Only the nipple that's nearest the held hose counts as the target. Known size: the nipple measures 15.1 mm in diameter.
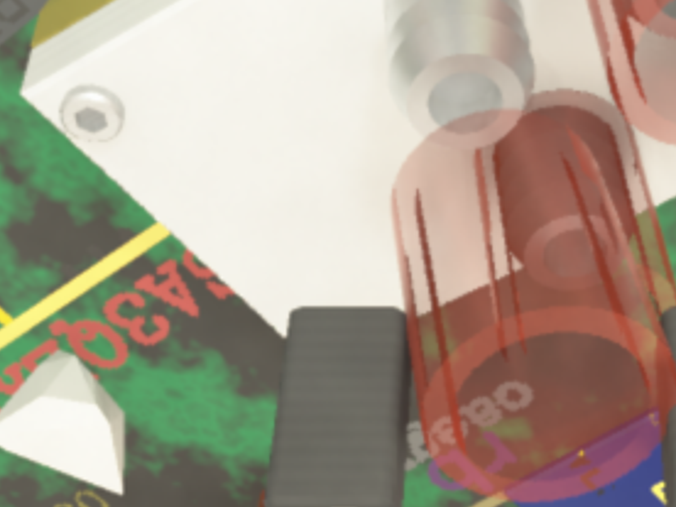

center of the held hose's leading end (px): [496, 202]
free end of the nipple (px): [465, 103]
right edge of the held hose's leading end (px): [600, 183]
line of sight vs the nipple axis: 37°
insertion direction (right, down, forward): [-0.12, -0.73, 0.67]
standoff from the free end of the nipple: 13 mm
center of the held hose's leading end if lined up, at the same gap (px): [476, 186]
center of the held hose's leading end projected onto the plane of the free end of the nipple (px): [484, 119]

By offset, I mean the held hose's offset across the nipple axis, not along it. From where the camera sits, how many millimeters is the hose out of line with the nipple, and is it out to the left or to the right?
2 mm, to the right

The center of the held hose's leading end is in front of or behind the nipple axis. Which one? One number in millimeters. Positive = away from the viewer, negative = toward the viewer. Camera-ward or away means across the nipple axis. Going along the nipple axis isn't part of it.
2

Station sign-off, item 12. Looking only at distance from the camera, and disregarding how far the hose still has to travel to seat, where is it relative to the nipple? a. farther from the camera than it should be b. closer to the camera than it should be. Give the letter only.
a

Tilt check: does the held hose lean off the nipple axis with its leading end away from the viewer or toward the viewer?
away

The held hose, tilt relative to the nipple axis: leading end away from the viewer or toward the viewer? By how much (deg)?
7° away

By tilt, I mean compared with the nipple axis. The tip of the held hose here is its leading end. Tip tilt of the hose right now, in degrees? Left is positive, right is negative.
+4°
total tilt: 8°
